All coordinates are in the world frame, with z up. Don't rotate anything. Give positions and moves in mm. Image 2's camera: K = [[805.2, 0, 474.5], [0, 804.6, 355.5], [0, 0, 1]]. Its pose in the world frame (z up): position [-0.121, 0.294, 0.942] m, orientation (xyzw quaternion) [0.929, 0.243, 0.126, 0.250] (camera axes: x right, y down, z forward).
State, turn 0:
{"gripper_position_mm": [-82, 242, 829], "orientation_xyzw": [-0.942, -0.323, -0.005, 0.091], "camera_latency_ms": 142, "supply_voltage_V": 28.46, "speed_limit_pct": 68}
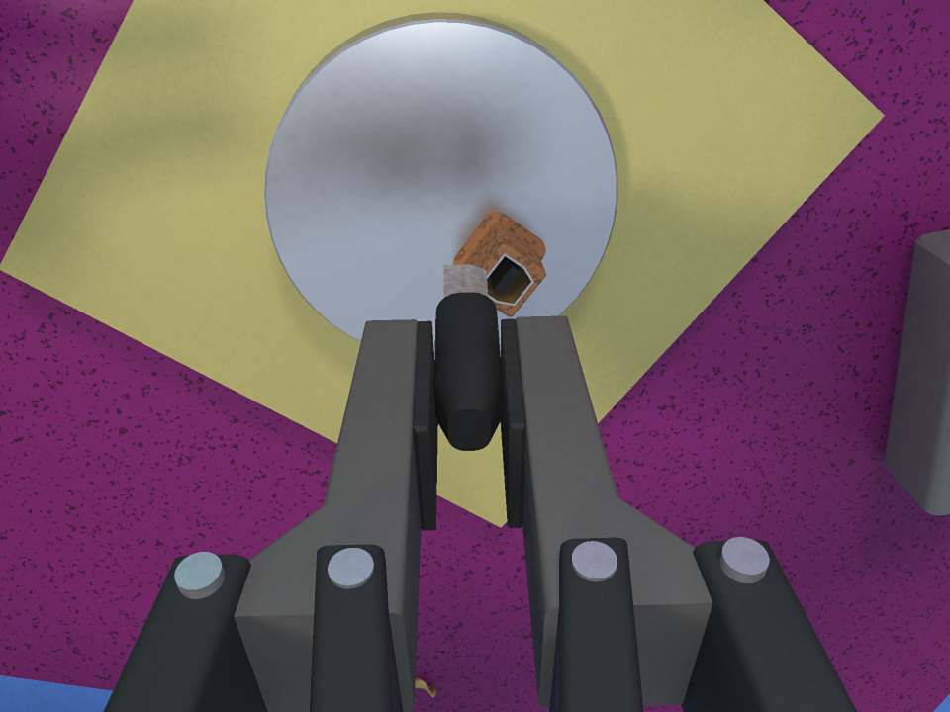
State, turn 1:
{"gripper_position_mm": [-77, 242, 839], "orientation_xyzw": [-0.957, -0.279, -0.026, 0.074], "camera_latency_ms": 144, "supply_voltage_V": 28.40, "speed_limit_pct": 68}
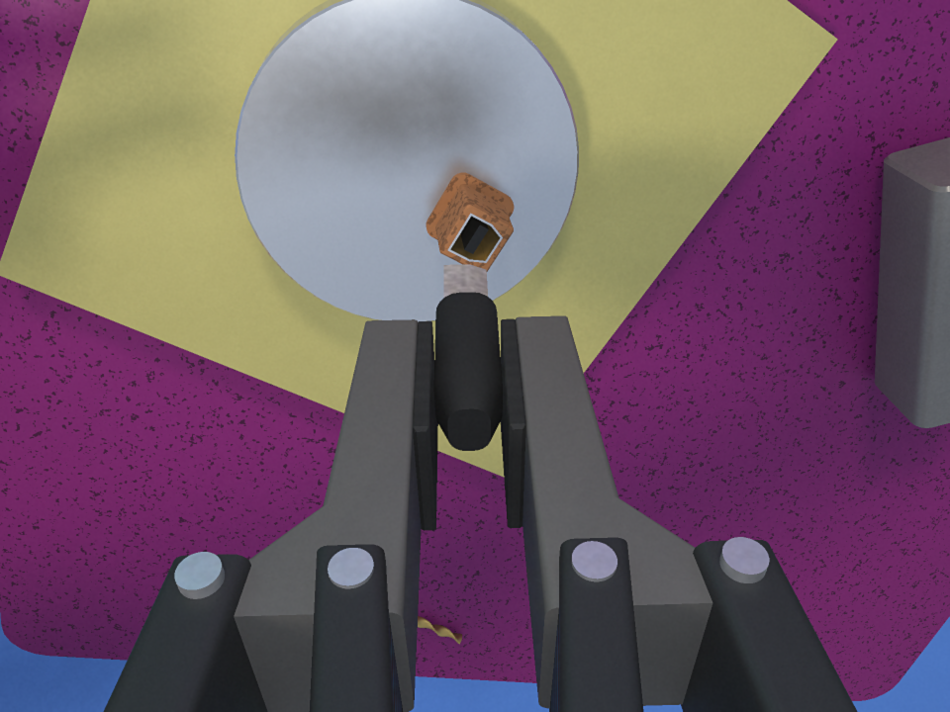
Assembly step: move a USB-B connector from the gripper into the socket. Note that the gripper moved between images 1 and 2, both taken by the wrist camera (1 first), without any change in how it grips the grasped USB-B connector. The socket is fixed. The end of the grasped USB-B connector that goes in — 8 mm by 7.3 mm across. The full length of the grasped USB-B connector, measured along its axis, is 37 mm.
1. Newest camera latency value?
144 ms

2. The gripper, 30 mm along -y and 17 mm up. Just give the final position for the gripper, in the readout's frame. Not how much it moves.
[-77, 212, 856]
